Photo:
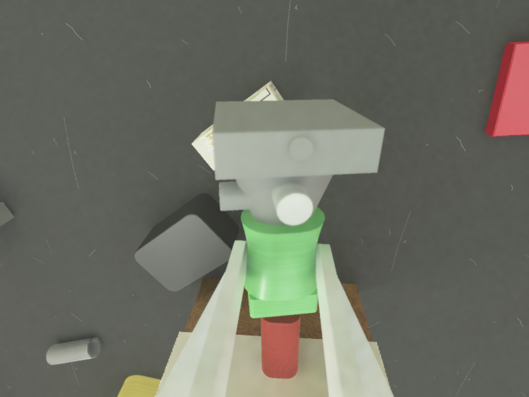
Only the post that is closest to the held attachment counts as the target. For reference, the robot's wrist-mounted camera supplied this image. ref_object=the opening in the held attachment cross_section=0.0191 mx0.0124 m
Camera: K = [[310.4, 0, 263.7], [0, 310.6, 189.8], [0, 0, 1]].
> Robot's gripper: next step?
Twist the held attachment 11° clockwise, as seen from its back end. Then push it straight on.

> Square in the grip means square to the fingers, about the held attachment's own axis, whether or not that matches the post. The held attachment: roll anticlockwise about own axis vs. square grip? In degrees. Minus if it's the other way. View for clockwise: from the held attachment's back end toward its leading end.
+11

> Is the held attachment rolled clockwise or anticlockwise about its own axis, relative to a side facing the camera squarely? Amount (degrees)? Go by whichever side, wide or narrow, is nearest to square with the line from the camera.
11° anticlockwise

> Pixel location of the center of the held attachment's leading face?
(280, 296)

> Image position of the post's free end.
(280, 312)

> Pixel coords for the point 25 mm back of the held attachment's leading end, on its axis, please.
(281, 251)

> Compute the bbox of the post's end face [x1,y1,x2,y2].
[260, 302, 300, 323]

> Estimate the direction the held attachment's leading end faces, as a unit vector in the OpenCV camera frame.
[0.00, 0.90, 0.44]

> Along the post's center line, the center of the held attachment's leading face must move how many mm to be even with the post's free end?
10.1 mm

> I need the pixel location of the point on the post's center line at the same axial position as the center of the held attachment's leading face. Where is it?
(280, 296)

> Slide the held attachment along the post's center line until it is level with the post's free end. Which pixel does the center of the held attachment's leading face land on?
(279, 312)
